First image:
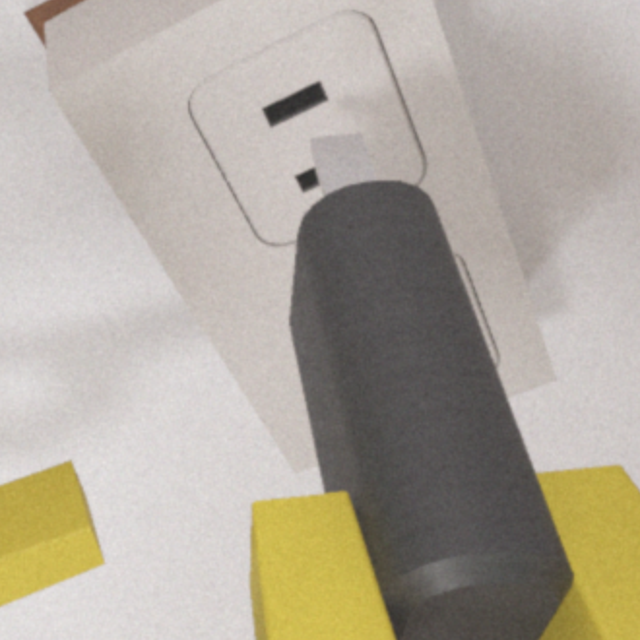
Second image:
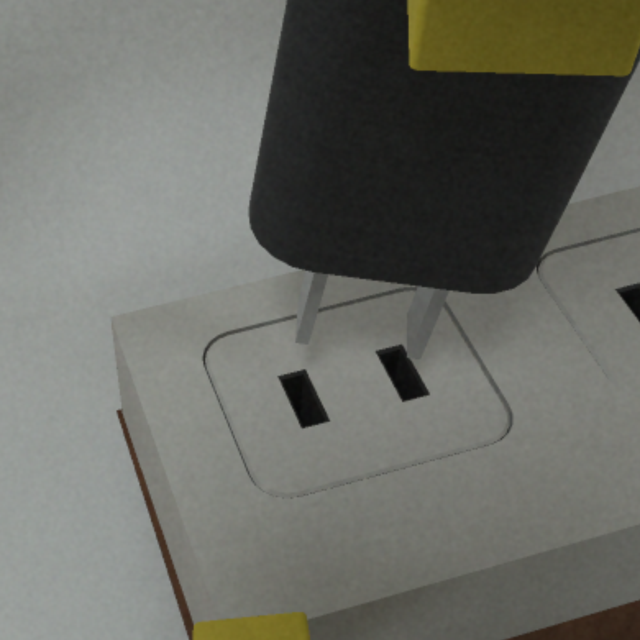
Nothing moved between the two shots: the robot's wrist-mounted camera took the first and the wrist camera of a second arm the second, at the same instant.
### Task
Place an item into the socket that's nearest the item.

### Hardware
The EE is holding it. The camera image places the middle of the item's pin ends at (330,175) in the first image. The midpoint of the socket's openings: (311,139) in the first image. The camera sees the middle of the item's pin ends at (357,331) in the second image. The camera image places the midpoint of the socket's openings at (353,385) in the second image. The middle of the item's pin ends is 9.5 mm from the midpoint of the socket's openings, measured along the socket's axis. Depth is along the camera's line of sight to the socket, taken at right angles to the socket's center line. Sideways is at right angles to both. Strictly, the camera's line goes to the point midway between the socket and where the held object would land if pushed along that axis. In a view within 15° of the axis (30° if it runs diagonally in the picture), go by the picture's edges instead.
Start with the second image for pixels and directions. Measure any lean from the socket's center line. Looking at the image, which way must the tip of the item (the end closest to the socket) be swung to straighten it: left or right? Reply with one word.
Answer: right
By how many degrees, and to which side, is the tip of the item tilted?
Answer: 7° to the left
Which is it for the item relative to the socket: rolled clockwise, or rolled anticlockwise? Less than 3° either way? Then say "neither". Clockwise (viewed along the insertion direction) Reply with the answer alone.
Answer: clockwise
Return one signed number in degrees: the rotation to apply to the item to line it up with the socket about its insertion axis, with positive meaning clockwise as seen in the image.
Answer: -23
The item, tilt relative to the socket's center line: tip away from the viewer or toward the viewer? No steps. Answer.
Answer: away
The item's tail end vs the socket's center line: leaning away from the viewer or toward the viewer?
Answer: toward
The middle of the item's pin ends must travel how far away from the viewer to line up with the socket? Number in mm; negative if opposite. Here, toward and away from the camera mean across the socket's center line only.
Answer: 0
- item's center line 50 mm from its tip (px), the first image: (425,513)
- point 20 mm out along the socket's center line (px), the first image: (348,225)
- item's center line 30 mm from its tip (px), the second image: (422,137)
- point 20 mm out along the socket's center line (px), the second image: (367,269)
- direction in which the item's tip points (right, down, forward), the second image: [-0.06, 0.58, 0.81]
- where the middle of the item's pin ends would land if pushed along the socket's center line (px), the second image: (351,383)
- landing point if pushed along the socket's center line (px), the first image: (313,137)
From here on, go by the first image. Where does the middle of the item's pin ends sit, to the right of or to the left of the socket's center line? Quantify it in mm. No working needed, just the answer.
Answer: 0 mm
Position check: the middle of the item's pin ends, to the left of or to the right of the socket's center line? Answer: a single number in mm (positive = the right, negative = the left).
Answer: 0
